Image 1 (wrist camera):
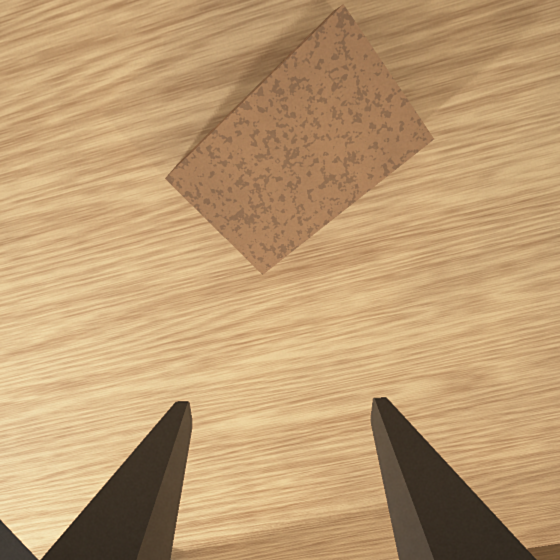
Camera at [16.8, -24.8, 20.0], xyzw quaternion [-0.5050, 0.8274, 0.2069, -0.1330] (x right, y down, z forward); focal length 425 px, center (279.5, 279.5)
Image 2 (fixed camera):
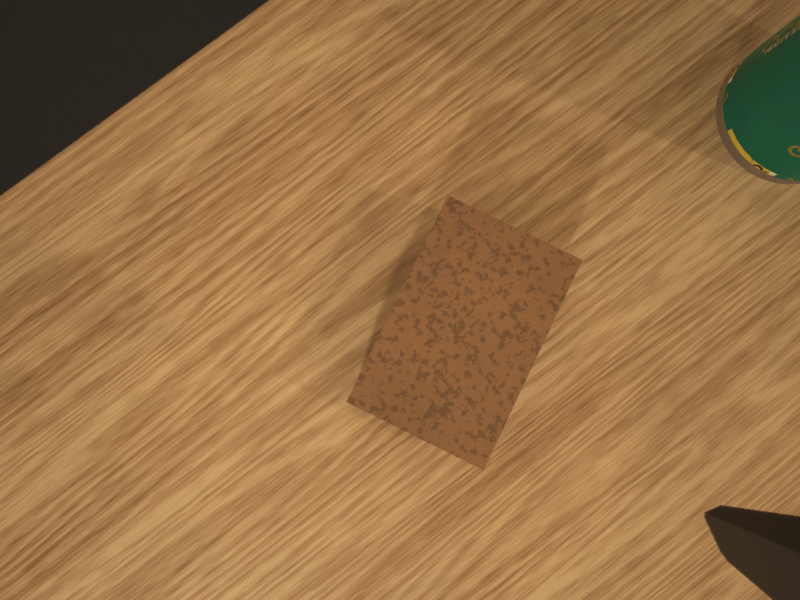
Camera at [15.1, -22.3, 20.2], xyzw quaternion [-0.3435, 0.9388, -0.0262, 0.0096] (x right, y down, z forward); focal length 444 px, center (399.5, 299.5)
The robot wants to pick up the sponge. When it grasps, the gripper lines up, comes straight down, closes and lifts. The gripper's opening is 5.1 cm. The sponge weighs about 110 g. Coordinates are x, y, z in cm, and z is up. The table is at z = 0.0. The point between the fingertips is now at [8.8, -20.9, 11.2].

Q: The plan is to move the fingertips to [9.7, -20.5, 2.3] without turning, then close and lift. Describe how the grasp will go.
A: It slips out as the fingers close.
